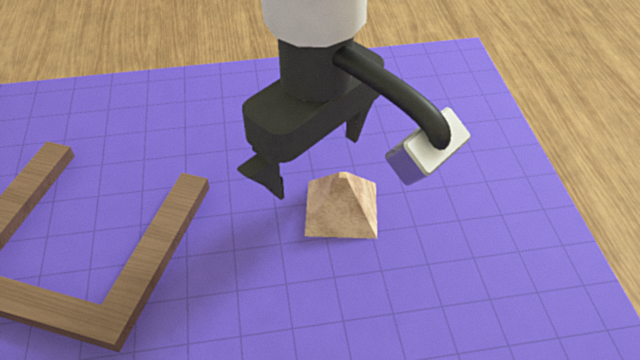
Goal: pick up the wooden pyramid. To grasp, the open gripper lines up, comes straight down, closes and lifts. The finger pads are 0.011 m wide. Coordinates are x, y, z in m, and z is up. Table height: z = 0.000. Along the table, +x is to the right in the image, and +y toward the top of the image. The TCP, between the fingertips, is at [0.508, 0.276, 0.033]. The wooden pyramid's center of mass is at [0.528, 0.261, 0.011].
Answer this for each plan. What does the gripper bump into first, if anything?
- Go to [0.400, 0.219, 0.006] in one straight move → The U-shaped block
